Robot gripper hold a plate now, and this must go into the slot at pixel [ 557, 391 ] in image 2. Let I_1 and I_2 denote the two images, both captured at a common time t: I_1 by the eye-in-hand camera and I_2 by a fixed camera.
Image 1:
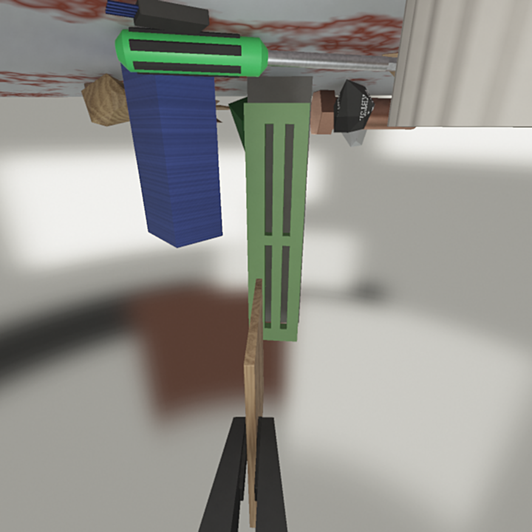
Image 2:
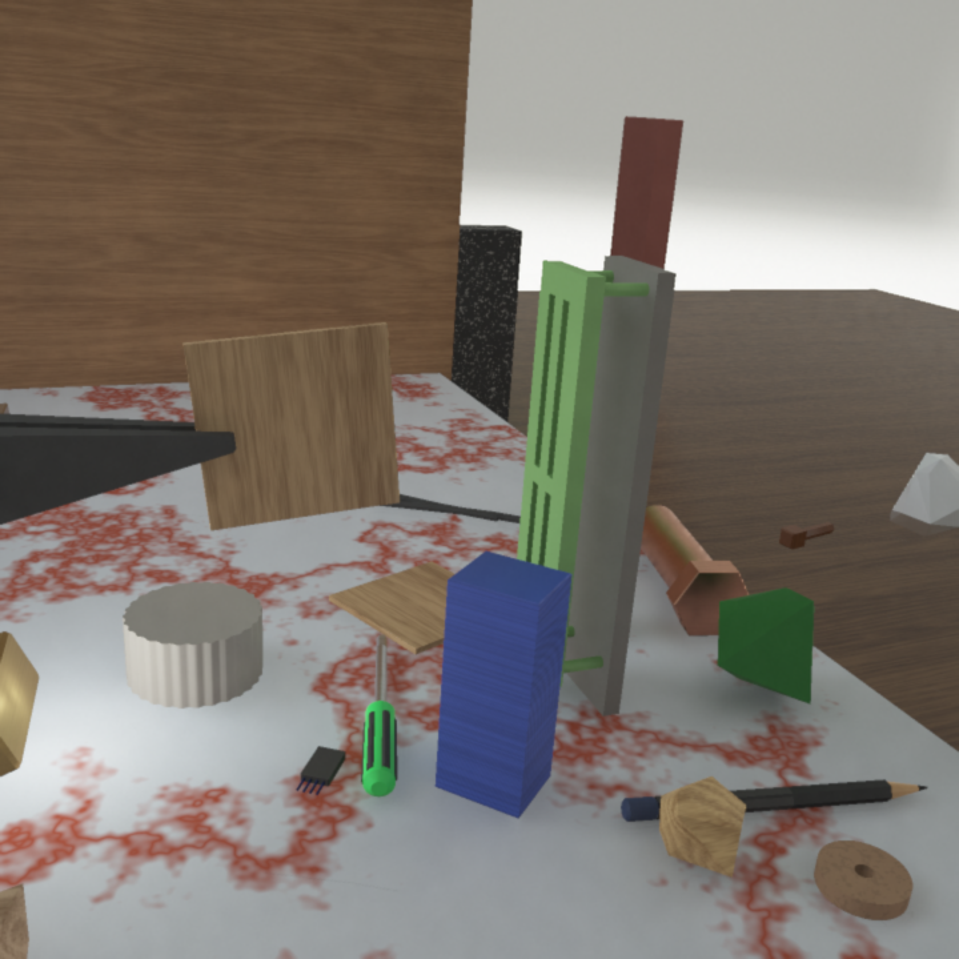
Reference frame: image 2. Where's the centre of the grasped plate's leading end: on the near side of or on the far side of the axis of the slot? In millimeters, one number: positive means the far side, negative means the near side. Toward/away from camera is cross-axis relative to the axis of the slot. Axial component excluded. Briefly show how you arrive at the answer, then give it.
Image 2: leading end at [393, 415], slot at [557, 391]
Image 1: leading end at [260, 337], slot at [267, 289]
Let g be the gap along the axis, d the offset away from image 2's camera, and s the offset downward in image 2
s ≈ 6.0 mm
In image 2 it looks 59.5 mm out along the axis: 0.9 g + 0.43 d = 59.5
In image 1 it looks 0.3 mm across the axis (right is positive): 0.9 d - 0.43 s = 0.3
Solving: g = 64.6 mm, d = 3.2 mm
Final answer: 3.2
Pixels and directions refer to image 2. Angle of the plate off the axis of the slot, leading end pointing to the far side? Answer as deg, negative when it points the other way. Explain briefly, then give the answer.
If it were straight, the plate would be seen about 73° from end-on
It's seen about 79° from end-on
Its back end leans 79 - 73 = 6° to the far side, so its leading end points to the near side
Final answer: -6
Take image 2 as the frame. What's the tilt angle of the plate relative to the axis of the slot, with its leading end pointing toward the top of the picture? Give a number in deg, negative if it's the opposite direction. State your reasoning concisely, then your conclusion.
Leading end at [393, 415]
50 mm back along its center line: [253, 432]
If it were straight, that would be at [253, 421]
The difference has a component of 11.4 px toward the bottom of the picture
At about 2.89 px/mm, that's 11.4 / 2.89 = 3.9 mm
Its back end leans asin(3.9 / 50) = 4° that way, so its leading end points toward the top of the picture
Final answer: 4
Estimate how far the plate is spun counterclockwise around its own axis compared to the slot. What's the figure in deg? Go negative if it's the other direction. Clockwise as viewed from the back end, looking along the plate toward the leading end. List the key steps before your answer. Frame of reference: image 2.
Across its leading end, its midline runs from [386, 323] to [399, 501]
Matched to the slot, that would run from [386, 323] to [398, 500]
So it's rolled about 1° counterclockwise
Final answer: 1
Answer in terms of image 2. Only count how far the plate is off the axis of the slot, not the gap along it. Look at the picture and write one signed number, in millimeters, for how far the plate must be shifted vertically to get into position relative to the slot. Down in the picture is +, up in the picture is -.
-6.0 mm
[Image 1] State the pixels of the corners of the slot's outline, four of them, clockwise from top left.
[264, 245], [271, 245], [271, 328], [264, 328]
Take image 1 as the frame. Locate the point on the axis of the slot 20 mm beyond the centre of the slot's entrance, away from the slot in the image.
[265, 303]
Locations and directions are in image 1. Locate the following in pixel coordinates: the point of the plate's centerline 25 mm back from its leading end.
[258, 367]
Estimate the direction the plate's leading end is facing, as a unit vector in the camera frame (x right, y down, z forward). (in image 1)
[0.02, -0.31, 0.95]
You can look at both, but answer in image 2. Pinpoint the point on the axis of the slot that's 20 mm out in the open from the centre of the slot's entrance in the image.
[509, 393]
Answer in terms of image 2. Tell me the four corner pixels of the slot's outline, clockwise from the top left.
[563, 299], [569, 302], [552, 479], [546, 474]
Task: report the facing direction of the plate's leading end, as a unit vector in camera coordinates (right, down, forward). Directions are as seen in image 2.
[0.95, -0.14, 0.26]
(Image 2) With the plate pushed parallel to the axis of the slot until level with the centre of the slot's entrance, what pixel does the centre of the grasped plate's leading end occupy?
[554, 407]
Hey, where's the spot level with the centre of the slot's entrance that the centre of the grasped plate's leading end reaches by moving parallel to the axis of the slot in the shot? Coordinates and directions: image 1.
[269, 281]
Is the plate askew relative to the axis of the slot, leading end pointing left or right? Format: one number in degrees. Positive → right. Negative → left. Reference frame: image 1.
-3
